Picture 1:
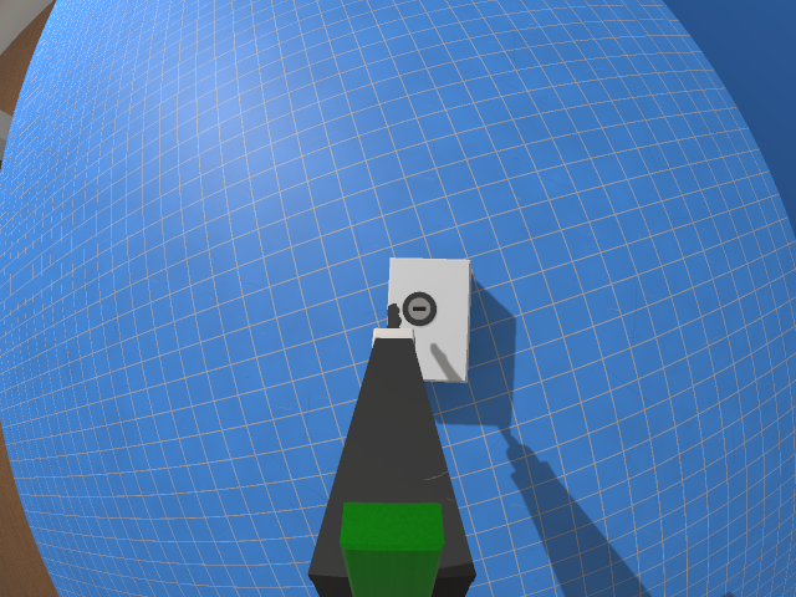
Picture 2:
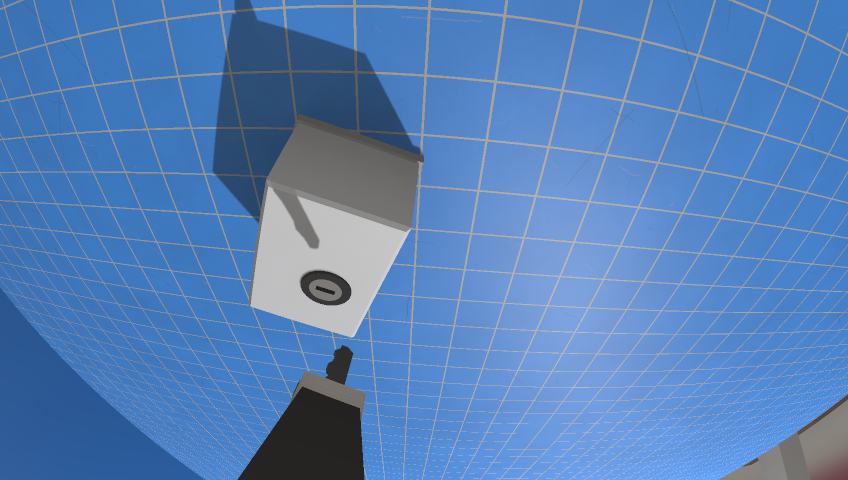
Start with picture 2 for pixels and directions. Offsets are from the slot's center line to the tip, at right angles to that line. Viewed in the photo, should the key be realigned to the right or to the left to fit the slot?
Left
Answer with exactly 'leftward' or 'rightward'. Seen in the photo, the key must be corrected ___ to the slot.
leftward
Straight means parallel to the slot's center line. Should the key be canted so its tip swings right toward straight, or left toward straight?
Left
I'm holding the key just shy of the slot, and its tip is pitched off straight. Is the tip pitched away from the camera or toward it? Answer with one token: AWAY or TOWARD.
AWAY
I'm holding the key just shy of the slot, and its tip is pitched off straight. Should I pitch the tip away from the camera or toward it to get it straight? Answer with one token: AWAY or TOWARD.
TOWARD
